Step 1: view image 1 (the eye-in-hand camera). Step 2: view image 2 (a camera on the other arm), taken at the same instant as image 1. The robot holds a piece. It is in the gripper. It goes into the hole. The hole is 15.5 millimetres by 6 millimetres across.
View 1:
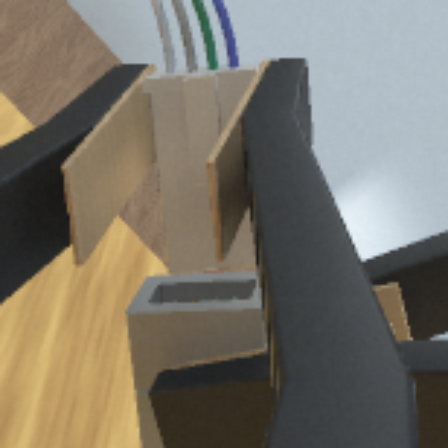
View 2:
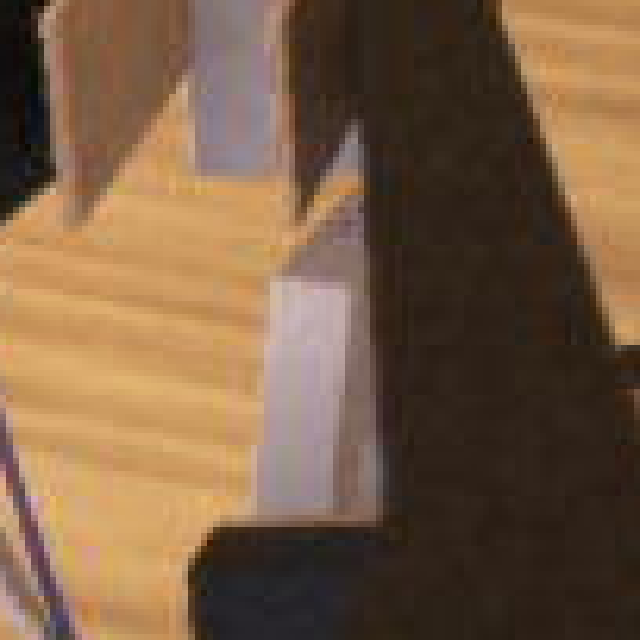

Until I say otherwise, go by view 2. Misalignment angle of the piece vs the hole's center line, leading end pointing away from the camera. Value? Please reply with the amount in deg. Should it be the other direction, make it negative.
-4

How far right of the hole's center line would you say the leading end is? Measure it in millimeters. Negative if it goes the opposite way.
+2

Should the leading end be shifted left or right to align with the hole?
left

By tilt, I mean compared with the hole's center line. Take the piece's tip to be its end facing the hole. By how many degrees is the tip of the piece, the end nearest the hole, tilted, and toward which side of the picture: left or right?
6° to the right

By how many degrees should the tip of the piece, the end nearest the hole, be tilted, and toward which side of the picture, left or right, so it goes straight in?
6° to the left

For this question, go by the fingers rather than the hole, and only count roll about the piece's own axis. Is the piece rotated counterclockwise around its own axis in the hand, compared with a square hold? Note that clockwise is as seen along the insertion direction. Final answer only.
yes

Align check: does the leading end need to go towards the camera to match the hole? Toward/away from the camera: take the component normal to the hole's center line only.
no

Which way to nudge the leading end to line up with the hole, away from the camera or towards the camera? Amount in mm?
5 mm away

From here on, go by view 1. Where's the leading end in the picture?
(222, 263)

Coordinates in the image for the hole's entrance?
(203, 291)

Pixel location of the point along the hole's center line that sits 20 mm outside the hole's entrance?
(191, 168)

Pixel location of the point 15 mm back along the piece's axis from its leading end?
(212, 164)

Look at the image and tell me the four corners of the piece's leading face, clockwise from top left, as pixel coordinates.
(174, 262), (275, 251), (271, 264), (167, 275)

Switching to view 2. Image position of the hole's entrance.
(317, 125)

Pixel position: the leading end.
(350, 234)

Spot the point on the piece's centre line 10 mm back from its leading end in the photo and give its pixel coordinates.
(337, 375)

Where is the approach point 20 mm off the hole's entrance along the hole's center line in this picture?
(324, 407)

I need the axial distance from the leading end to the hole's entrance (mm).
6

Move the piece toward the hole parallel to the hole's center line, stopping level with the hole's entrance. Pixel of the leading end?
(348, 144)

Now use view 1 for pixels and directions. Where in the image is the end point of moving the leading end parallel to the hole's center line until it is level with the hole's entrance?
(226, 301)
